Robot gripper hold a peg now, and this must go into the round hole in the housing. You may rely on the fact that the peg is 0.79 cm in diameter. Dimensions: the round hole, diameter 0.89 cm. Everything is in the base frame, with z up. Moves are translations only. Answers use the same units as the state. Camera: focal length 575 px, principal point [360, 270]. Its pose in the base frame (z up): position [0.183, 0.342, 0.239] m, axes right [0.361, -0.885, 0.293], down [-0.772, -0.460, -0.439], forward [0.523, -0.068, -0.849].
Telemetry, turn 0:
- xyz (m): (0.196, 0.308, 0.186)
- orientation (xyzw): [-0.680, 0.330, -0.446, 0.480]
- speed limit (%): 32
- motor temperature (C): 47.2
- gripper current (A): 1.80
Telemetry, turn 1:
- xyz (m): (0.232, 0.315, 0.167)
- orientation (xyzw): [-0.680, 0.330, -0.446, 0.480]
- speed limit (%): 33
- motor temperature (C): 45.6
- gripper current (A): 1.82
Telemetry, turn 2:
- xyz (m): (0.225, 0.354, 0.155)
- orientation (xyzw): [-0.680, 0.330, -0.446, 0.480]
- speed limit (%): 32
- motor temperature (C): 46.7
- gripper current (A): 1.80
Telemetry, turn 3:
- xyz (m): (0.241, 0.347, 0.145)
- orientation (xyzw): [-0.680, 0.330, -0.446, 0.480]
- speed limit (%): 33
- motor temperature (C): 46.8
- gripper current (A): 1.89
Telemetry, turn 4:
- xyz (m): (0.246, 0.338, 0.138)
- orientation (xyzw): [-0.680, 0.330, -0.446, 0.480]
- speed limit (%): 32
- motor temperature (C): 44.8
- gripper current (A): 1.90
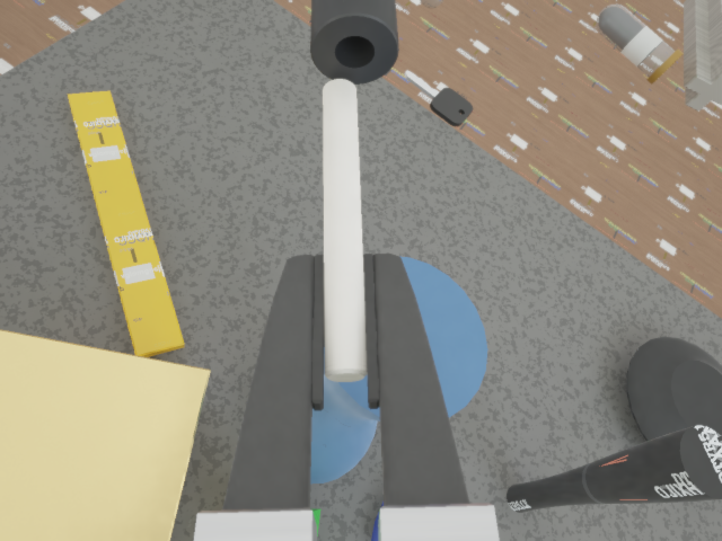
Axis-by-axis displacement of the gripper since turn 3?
(0.005, -0.009, -0.007)
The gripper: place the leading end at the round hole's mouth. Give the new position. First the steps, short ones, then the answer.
Now at (0.246, 0.338, 0.138)
Move by (0.001, 0.000, 0.010)
x: 0.246 + 0.001 = 0.247
y: 0.338 + 0.000 = 0.338
z: 0.138 + 0.010 = 0.148
=> (0.247, 0.338, 0.148)
